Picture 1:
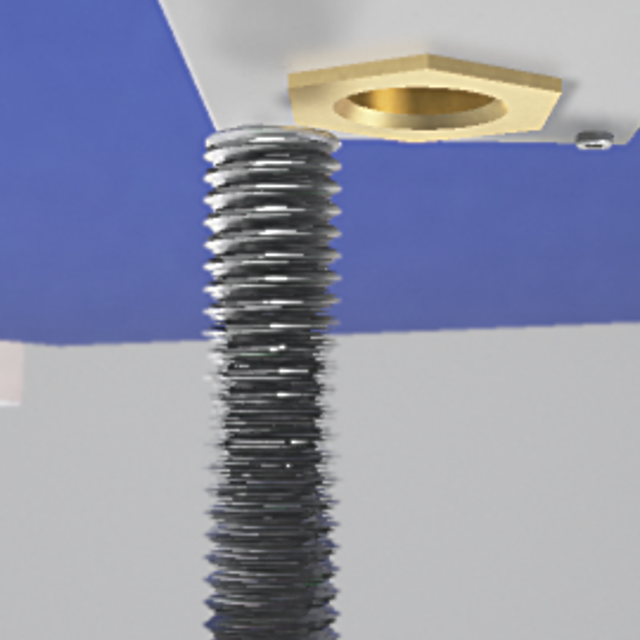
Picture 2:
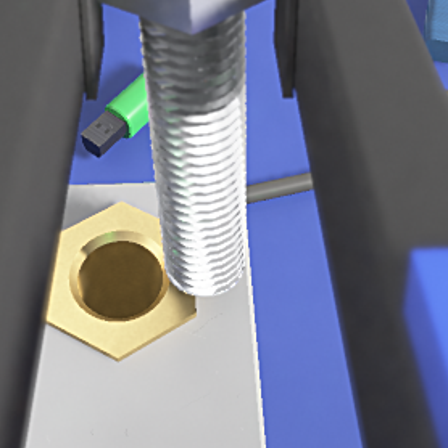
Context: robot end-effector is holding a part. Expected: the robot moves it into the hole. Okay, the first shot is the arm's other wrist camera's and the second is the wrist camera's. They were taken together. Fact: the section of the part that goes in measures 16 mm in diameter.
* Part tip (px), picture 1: x=272, y=138
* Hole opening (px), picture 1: x=420, y=109
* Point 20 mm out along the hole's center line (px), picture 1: x=414, y=284
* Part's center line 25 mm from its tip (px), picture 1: x=272, y=356
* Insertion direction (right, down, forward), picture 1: [0.04, -1.00, 0.05]
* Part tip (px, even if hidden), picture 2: x=205, y=262
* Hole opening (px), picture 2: x=119, y=274
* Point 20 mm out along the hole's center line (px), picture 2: x=113, y=217
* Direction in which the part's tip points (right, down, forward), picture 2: [0.05, 0.74, 0.67]
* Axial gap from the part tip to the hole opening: 3.6 mm
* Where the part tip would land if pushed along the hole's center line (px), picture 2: x=204, y=271
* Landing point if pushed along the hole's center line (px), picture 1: x=274, y=107
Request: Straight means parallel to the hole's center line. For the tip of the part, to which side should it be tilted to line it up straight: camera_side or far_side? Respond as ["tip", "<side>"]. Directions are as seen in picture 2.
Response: ["tip", "far_side"]
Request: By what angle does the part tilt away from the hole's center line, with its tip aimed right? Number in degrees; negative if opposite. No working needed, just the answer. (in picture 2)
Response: 2
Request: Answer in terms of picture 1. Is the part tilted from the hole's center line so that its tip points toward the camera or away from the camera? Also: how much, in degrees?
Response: 2° toward
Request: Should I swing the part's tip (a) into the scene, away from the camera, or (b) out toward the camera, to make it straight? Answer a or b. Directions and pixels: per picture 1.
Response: a
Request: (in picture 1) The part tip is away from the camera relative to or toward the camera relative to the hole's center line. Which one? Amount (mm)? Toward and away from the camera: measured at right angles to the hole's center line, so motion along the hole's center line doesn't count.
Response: 0.4 mm away
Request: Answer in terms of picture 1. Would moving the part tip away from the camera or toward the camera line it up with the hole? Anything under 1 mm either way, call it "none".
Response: none
